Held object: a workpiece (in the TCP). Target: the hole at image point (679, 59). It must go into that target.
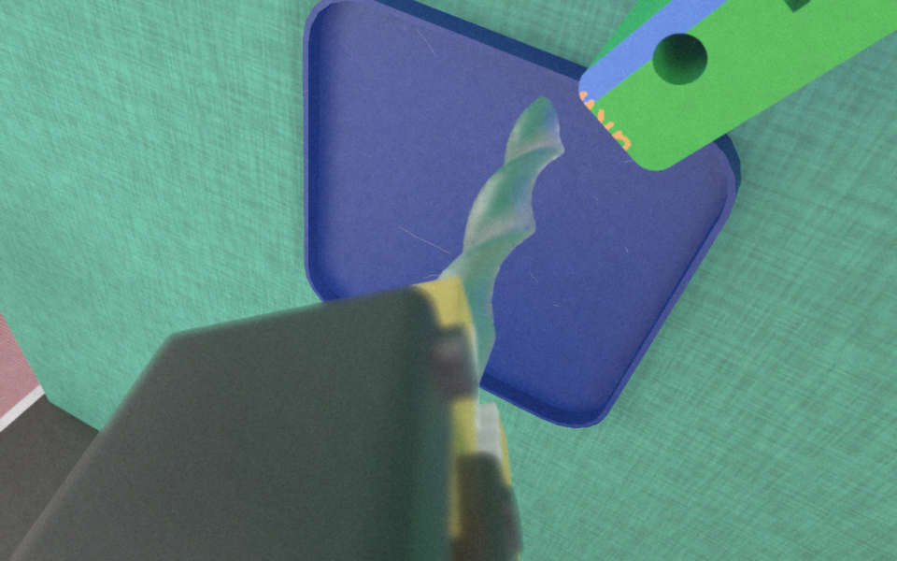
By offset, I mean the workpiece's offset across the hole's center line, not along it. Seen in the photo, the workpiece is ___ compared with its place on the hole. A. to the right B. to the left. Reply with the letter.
B
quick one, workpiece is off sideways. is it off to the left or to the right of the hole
to the left
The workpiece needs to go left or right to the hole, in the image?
Right
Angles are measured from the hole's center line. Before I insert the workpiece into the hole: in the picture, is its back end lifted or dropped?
Lifted
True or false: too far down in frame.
False
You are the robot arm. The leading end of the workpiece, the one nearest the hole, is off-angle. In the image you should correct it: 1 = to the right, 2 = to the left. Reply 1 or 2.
1
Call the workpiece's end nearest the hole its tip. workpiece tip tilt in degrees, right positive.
-9.0
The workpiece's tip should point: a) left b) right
b
